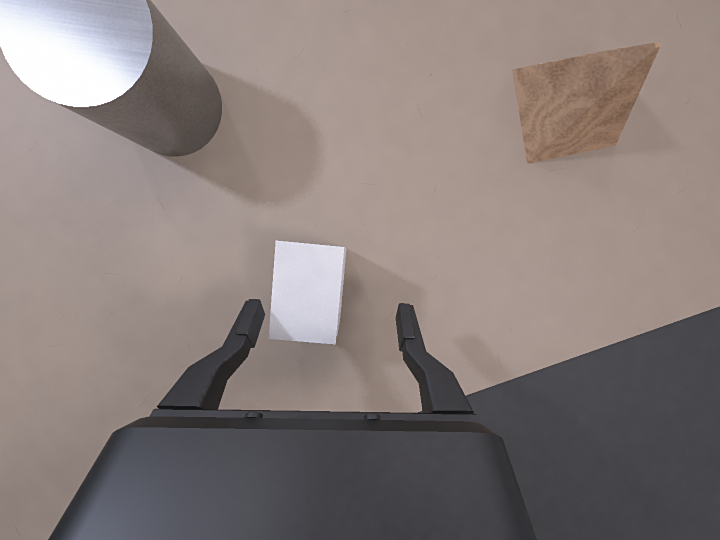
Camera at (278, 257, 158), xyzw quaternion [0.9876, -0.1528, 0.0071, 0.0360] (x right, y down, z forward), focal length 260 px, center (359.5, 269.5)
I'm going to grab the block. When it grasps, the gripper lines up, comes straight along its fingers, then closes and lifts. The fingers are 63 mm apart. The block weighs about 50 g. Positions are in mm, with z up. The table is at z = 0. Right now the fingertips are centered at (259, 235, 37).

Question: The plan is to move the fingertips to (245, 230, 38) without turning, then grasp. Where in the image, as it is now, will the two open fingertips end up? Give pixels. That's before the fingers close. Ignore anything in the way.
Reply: (236, 326) and (371, 329)

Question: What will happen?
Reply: It's held firmly, and lifts cleanly.

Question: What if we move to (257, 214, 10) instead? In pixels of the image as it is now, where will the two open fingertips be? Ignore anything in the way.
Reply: (287, 331) and (395, 334)

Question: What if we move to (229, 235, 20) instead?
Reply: (219, 317) and (337, 320)
